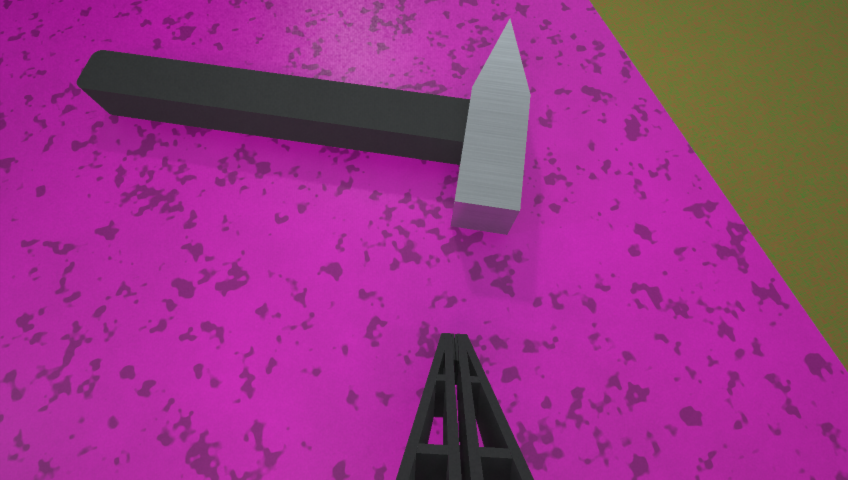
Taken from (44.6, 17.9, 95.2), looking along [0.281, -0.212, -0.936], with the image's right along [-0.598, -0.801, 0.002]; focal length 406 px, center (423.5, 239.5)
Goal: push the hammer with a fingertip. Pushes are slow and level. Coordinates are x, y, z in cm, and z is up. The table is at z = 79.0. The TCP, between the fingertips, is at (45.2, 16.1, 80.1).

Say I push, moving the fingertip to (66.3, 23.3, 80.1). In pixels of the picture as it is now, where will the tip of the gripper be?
(54, 69)

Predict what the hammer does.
It slides along with almost no turn.
